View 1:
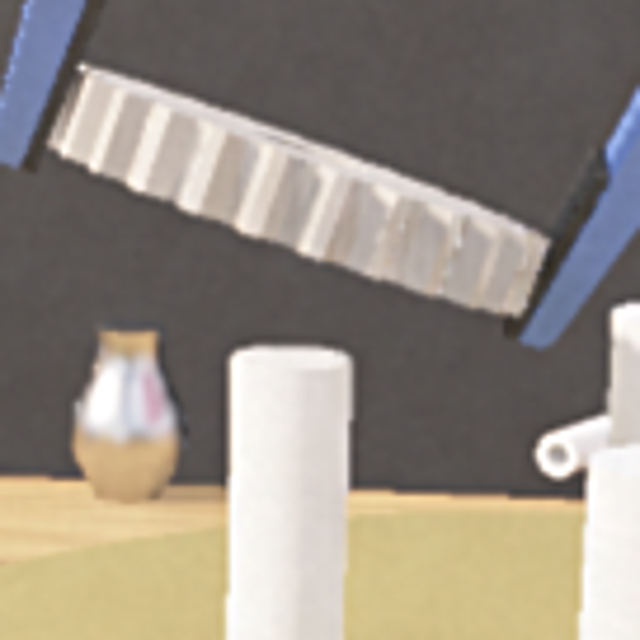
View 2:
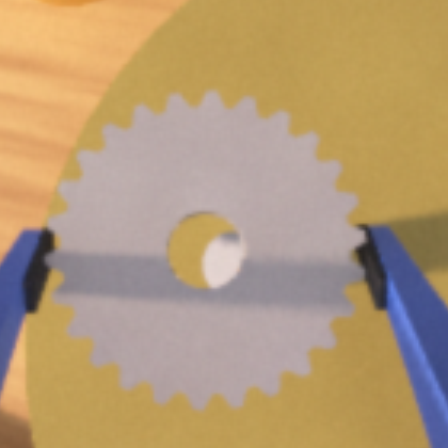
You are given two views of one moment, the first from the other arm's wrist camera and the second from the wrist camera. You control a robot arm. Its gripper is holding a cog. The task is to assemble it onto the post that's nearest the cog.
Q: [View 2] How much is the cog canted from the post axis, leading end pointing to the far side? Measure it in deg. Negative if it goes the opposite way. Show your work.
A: Leading end at (205, 251)
10 mm back along its center line: (205, 249)
If it were straight, that would be at (186, 250)
The difference has a component of 17.7 px to the near side
At about 5.45 px/mm, that's 17.7 / 5.45 = 3.2 mm
Its tail end leans asin(3.2 / 10) = 19° that way, so its leading end points to the far side
Answer: 19
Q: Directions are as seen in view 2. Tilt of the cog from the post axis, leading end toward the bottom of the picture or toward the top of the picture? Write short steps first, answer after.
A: Leading end at (205, 251)
10 mm back along its center line: (205, 249)
If it were straight, that would be at (186, 250)
The difference has a component of 1.7 px toward the top of the picture
At about 5.77 px/mm, that's 1.7 / 5.77 = 0.3 mm
Its tail end leans asin(0.3 / 10) = 2° that way, so its leading end points toward the bottom of the picture
Answer: down
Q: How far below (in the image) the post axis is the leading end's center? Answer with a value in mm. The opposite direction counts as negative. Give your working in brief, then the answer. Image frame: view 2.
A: Leading end at (205, 251), post at (234, 264)
Gap along the axis ≈ 14.6 mm
Pushed straight on, it lands at (229, 252)
Its miss has a component of 11.4 px toward the top of the picture
Scale that way ≈ 5.07 px/mm
Offset = 11.4 / 5.07 = 2.2 mm
Answer: -2.2
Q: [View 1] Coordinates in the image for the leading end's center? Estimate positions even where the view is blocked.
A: (285, 226)
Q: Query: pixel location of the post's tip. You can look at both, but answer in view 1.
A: (292, 357)
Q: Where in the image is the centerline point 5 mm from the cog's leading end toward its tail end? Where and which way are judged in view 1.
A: (300, 184)
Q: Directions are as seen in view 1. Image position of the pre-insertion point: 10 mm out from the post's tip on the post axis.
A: (294, 270)
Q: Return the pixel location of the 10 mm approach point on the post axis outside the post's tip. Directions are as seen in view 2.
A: (218, 264)
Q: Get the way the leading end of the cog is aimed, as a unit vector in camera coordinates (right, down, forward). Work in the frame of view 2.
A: [0.01, 0.19, 0.98]
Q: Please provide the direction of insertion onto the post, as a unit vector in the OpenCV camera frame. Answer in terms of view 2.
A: [0.34, 0.17, 0.93]
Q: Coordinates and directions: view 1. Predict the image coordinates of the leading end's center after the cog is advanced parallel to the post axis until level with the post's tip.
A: (281, 354)
